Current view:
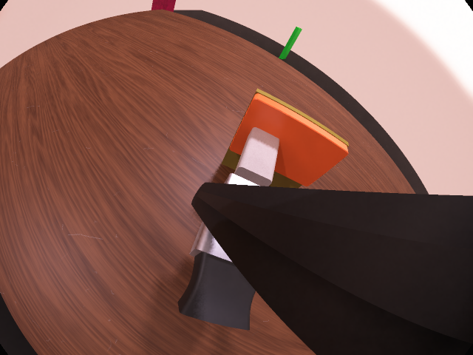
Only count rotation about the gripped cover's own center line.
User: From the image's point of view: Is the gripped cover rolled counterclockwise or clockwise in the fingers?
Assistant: Counterclockwise
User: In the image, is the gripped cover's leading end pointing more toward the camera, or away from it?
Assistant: Away
